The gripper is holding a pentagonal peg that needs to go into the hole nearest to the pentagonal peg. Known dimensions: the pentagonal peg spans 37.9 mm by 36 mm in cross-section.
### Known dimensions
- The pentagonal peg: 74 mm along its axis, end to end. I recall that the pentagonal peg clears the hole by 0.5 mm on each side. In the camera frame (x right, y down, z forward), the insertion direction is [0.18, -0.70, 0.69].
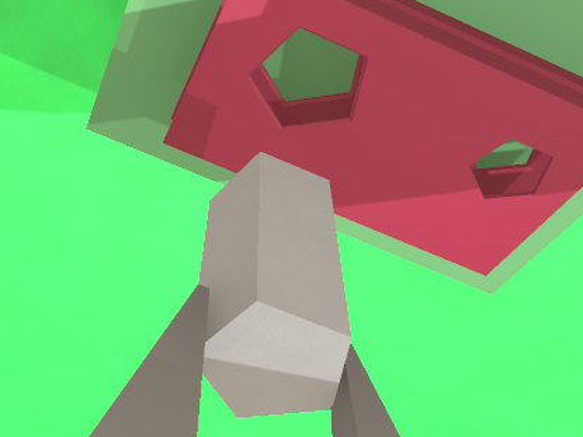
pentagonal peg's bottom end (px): [271, 206]
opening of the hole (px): [308, 84]
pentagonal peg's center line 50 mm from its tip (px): [272, 304]
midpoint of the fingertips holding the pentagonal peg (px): [270, 320]
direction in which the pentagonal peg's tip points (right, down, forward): [0.12, -0.57, 0.81]
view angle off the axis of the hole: 31 degrees
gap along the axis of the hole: 45.3 mm
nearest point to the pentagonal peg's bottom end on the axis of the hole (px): [301, 163]
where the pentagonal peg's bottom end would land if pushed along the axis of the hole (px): [281, 126]
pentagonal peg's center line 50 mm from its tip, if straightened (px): [256, 326]
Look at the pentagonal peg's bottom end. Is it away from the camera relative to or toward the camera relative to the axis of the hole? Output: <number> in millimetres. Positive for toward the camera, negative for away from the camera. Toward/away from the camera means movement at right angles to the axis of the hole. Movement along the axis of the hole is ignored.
-18.1
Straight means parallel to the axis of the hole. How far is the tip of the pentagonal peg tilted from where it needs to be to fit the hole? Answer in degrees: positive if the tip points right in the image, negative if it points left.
-4°
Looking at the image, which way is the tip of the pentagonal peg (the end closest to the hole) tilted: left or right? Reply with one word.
left
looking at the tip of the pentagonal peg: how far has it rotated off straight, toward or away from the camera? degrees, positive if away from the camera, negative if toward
+10°
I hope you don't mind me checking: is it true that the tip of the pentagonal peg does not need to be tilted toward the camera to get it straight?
No
